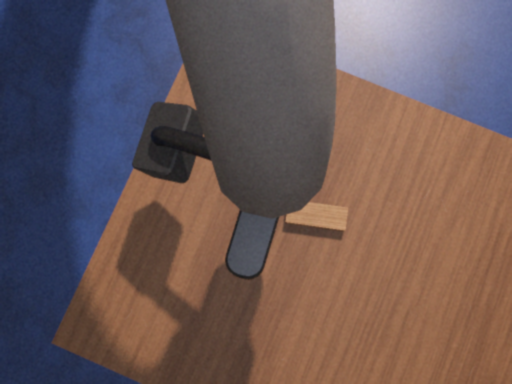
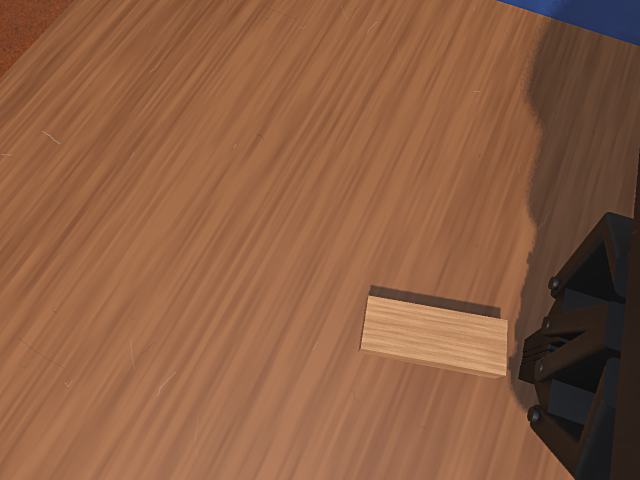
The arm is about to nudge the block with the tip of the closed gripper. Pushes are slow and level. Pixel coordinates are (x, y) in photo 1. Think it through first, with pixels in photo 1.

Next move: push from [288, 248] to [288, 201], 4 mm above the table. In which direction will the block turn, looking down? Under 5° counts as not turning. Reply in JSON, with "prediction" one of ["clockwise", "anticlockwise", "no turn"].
Center of mass: [316, 215]
Looking along the push, its line passes 24 mm left of the center of mass.
Pushing on the left turns it clockwise.
Answer: {"prediction": "clockwise"}
